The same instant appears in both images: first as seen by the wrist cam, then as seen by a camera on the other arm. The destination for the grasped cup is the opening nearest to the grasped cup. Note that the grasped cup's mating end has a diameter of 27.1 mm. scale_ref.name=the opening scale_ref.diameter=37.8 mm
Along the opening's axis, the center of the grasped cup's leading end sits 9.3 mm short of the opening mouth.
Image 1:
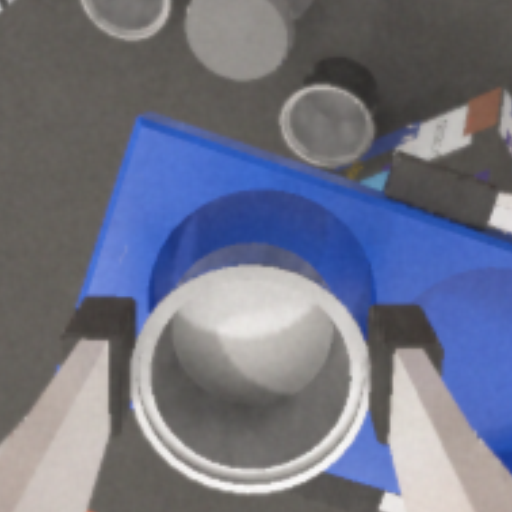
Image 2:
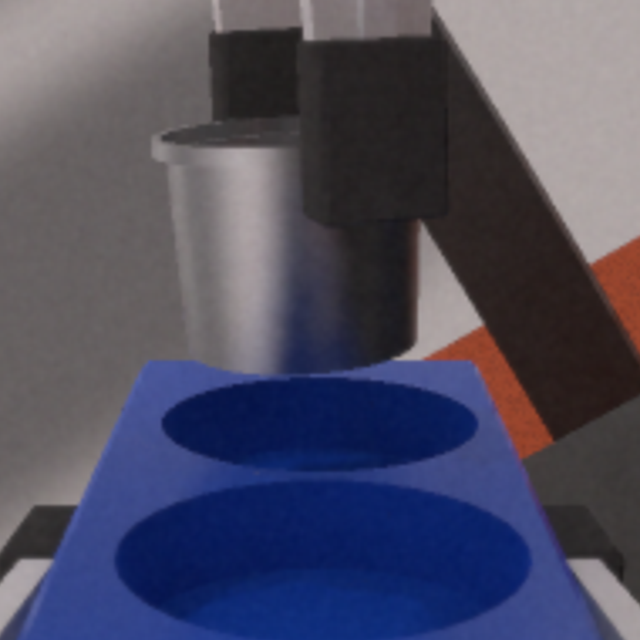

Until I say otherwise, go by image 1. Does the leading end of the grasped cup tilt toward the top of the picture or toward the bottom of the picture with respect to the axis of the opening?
up
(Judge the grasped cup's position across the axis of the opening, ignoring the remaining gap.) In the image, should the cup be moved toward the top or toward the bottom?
Top
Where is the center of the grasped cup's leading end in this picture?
(252, 327)
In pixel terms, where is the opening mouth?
(261, 303)
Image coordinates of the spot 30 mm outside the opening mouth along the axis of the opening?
(259, 352)
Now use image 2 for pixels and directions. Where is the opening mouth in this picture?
(319, 419)
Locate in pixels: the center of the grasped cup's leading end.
(302, 341)
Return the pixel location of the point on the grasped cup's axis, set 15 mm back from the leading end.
(296, 216)
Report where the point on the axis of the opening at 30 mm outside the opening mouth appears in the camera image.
(320, 168)
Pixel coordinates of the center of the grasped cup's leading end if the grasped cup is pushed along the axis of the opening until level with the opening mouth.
(302, 417)
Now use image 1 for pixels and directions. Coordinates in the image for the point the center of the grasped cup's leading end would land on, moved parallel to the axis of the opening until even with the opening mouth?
(253, 313)
